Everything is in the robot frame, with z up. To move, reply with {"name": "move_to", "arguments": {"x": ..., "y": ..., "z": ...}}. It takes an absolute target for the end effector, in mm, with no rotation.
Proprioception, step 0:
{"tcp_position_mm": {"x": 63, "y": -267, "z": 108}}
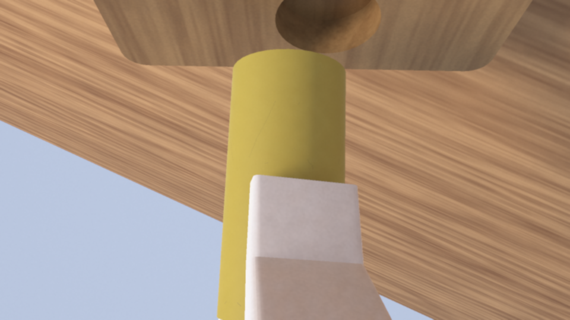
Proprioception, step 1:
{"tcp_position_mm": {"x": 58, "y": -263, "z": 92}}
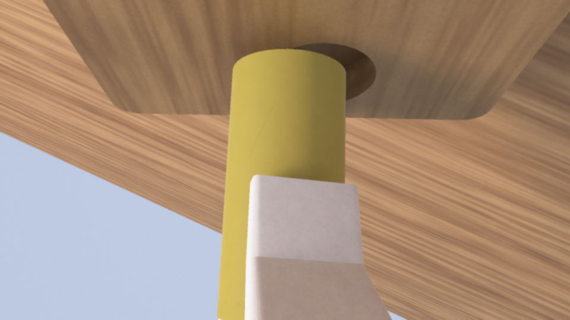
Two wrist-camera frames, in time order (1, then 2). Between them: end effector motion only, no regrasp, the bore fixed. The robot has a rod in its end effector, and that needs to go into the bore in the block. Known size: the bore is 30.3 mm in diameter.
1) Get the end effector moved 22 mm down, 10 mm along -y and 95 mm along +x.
{"name": "move_to", "arguments": {"x": 153, "y": -273, "z": 70}}
